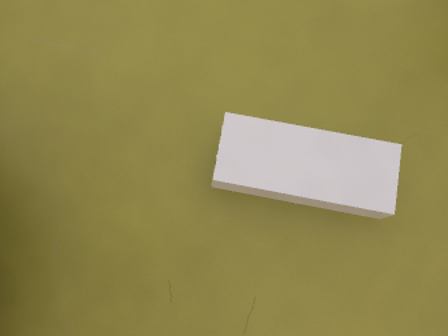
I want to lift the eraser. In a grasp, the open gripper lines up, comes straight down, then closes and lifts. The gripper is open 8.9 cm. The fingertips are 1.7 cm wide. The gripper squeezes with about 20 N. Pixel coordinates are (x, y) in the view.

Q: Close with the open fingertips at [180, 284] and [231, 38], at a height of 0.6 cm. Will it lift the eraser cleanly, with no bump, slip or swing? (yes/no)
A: yes
